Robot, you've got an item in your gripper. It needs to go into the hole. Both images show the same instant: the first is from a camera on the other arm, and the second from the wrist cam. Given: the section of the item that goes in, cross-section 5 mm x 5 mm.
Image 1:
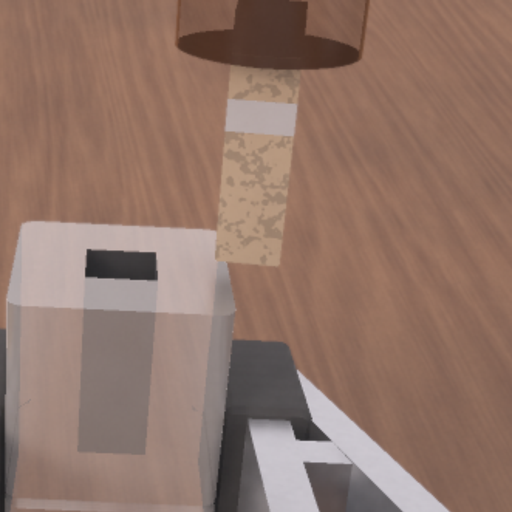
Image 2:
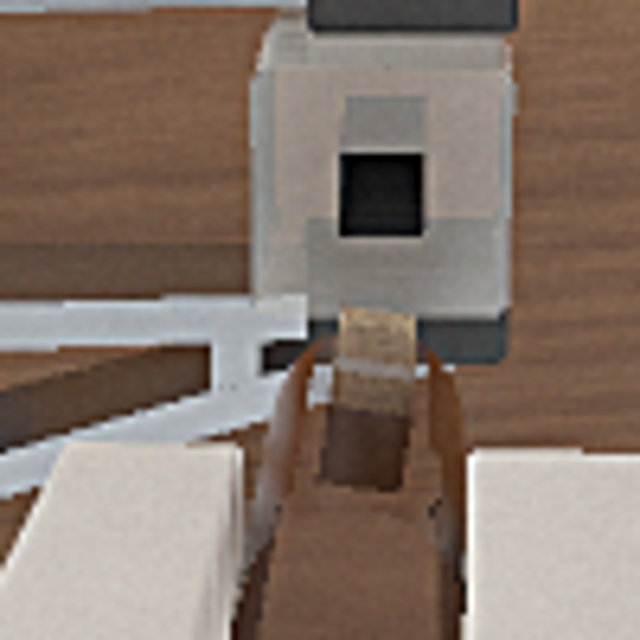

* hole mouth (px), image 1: (121, 264)

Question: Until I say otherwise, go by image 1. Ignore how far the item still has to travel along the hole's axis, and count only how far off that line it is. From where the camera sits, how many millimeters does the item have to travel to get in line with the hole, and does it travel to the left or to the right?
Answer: 9.9 mm, to the left

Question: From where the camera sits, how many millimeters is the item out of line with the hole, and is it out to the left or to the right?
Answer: 9.9 mm, to the right
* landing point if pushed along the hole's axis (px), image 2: (375, 336)
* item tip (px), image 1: (248, 251)
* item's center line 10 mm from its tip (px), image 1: (260, 128)

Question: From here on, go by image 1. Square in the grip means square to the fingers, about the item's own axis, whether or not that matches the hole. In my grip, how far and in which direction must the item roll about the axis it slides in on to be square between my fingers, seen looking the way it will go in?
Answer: 8° counterclockwise

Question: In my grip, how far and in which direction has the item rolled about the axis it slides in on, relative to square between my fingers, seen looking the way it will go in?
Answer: 8° clockwise
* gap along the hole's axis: 1.7 mm
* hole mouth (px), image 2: (381, 194)
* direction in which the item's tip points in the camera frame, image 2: [0.01, -0.45, 0.89]
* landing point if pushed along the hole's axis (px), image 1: (246, 272)

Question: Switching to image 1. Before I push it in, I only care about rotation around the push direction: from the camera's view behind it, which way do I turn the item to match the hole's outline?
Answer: Counterclockwise

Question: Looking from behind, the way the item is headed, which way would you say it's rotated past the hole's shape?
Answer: Clockwise.
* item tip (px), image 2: (374, 344)
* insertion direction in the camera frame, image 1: [-0.05, 0.88, 0.47]
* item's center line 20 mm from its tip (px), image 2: (364, 456)
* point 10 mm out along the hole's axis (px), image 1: (128, 143)
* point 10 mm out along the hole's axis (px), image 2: (378, 239)
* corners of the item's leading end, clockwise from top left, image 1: (218, 237), (280, 242), (279, 267), (214, 261)

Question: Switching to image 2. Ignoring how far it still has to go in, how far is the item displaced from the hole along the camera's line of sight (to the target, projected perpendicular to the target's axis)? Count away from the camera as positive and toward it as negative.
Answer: +10.0 mm
